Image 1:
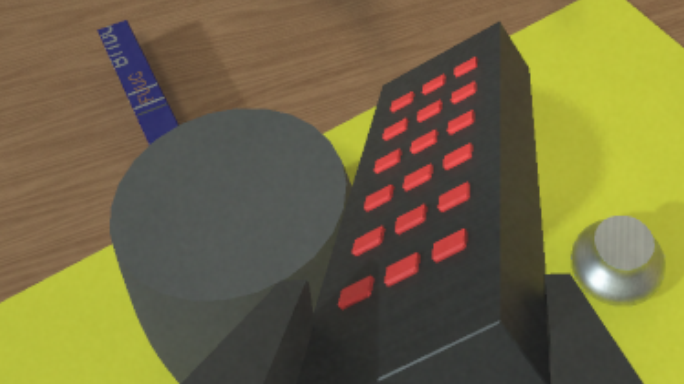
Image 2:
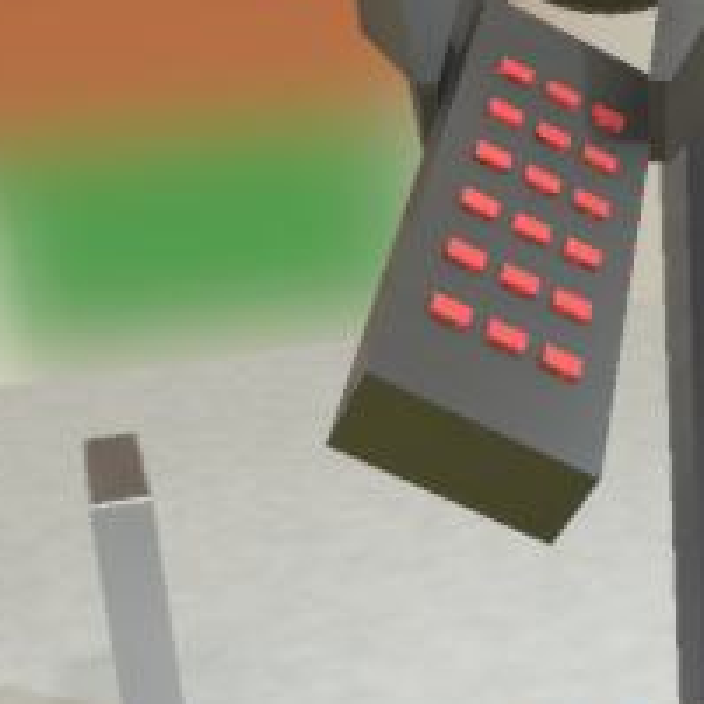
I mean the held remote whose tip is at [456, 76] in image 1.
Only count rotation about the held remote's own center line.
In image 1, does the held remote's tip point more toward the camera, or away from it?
away
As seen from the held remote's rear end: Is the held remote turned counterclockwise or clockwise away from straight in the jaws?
counterclockwise
